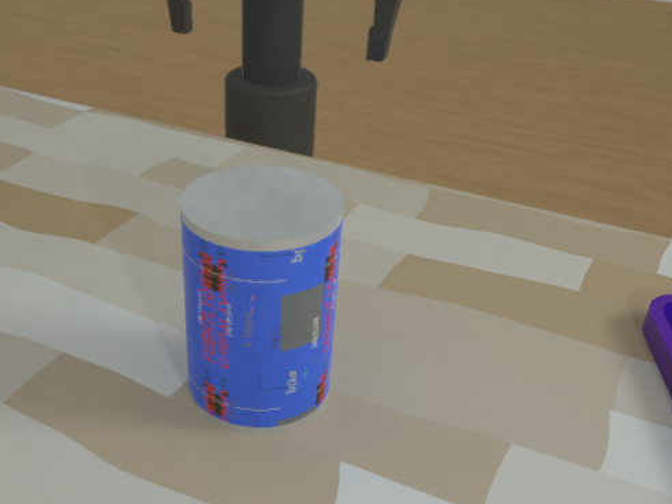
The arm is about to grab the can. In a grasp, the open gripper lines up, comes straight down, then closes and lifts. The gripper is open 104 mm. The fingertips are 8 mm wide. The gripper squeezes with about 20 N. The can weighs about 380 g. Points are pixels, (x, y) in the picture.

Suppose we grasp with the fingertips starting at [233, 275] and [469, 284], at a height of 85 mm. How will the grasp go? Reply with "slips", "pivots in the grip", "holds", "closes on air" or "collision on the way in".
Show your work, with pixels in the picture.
Way in: a finger hits the can at [228, 230].
Answer: collision on the way in
